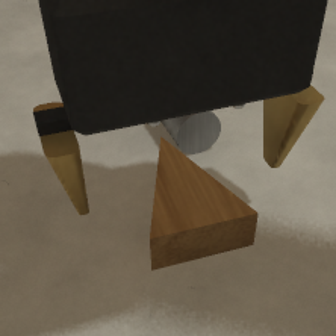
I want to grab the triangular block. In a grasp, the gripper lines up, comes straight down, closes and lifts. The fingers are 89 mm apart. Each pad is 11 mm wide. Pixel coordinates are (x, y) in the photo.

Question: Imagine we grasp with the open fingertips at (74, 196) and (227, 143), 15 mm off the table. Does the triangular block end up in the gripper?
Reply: Yes
